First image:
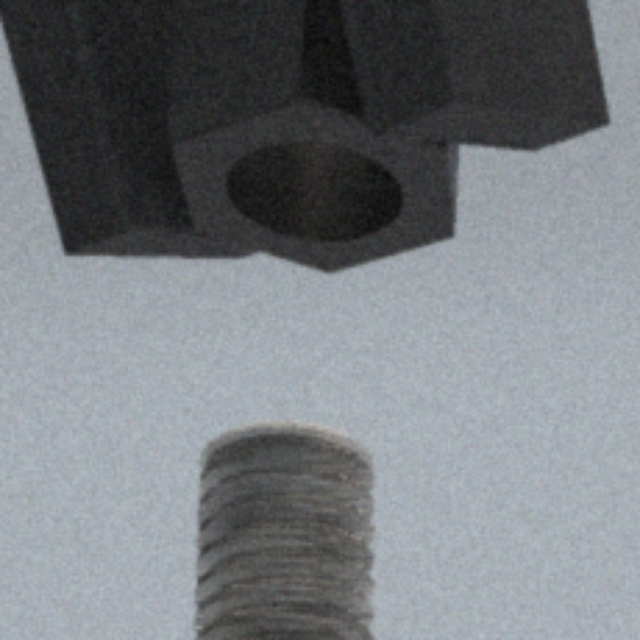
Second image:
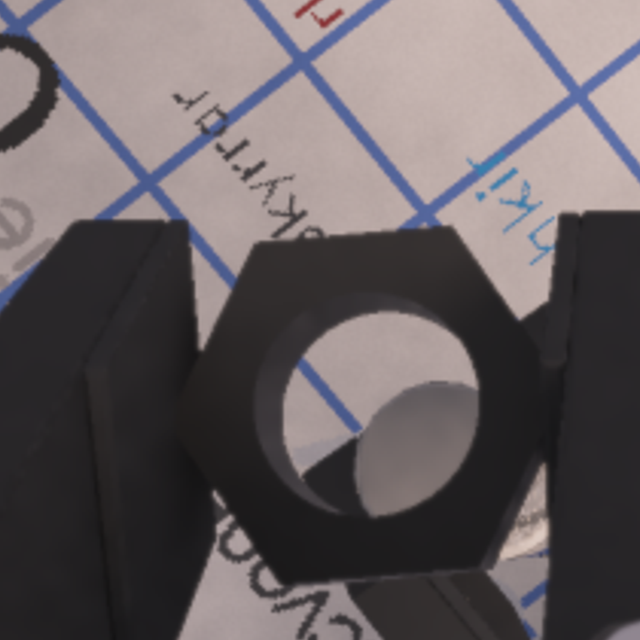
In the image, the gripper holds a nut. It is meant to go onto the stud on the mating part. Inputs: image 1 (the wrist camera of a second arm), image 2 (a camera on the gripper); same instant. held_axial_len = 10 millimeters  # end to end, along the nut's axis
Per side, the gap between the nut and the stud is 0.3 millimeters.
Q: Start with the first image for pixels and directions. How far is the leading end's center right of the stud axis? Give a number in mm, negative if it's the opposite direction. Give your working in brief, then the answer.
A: Leading end at (315, 193), stud at (287, 458)
Gap along the axis ≈ 21.6 mm
Pushed straight on, it lands at (309, 472)
Its miss has a component of 22.0 px right
Scale that way ≈ 14.96 px/mm
Offset = 22.0 / 14.96 = 1.5 mm
So: +1.5
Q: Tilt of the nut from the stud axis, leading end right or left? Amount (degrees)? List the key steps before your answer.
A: Leading end at (315, 193)
10 mm back along its center line: (324, 72)
If it were straight, that would be at (317, 72)
The difference has a component of 6.6 px right
At about 14.02 px/mm, that's 6.6 / 14.02 = 0.5 mm
Its tail end leans asin(0.5 / 10) = 3° that way, so its leading end points left
So: 3 degrees left
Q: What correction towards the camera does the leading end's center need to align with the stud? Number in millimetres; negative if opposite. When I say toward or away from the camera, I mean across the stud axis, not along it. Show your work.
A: Leading end at (315, 193), stud at (287, 458)
Gap along the axis ≈ 21.6 mm
Pushed straight on, it lands at (309, 472)
Its miss has a component of 12.9 px away from the camera
Scale that way ≈ 6.66 px/mm
Offset = 12.9 / 6.66 = 1.9 mm
So: +1.9
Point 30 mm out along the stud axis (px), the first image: (296, 74)
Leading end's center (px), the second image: (387, 417)
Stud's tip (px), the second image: (439, 467)
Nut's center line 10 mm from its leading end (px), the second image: (366, 404)
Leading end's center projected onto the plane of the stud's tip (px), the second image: (436, 431)
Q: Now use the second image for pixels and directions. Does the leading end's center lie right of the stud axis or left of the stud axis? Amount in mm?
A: 0.2 mm left
